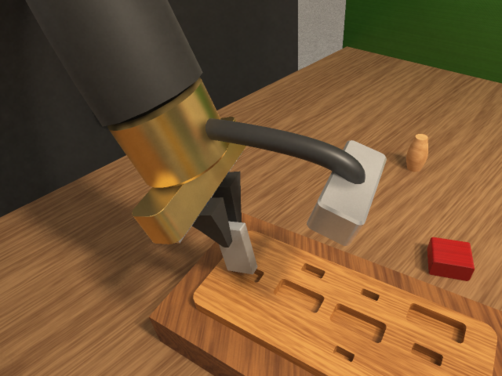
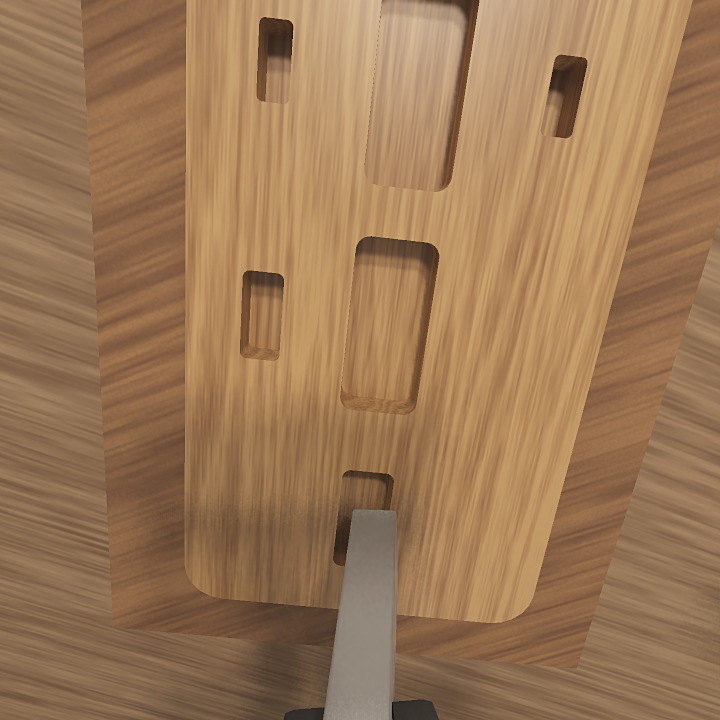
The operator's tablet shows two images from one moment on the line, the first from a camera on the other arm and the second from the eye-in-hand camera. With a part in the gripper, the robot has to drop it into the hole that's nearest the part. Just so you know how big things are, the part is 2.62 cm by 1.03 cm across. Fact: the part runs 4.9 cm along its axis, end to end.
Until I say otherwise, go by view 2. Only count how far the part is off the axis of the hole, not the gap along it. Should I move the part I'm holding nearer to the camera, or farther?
I should move it nearer.
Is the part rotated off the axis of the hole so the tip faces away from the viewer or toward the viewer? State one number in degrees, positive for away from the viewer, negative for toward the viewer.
-11
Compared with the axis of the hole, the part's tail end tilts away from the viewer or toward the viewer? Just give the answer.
Away
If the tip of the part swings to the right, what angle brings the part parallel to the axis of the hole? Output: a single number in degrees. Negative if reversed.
-6
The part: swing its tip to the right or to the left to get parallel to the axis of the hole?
Left
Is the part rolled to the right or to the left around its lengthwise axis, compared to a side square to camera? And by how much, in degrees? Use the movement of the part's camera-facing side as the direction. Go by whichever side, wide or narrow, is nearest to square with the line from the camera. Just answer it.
5 degrees left
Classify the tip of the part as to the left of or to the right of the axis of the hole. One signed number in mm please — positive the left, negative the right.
-3.3
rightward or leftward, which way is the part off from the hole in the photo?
rightward
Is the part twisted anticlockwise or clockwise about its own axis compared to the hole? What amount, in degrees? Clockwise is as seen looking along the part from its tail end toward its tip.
8 degrees anticlockwise
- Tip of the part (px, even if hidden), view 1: (242, 269)
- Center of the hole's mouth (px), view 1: (247, 271)
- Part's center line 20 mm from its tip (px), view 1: (237, 251)
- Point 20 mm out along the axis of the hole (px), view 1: (245, 257)
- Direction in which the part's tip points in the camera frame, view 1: [0.22, 0.85, 0.48]
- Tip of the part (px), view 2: (376, 546)
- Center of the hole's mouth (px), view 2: (362, 521)
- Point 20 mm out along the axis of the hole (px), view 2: (362, 577)
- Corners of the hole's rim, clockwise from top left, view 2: (343, 469), (395, 474), (380, 569), (332, 565)
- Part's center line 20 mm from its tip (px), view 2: (370, 623)
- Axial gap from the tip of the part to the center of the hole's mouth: 6.4 mm
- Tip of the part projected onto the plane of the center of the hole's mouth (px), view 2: (375, 529)
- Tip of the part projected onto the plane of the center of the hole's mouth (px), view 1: (243, 273)
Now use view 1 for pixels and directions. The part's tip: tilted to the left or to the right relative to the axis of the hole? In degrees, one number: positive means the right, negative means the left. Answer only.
7
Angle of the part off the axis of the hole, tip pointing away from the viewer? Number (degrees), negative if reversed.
-11
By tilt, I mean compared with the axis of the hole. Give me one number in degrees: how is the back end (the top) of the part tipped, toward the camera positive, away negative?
-11°
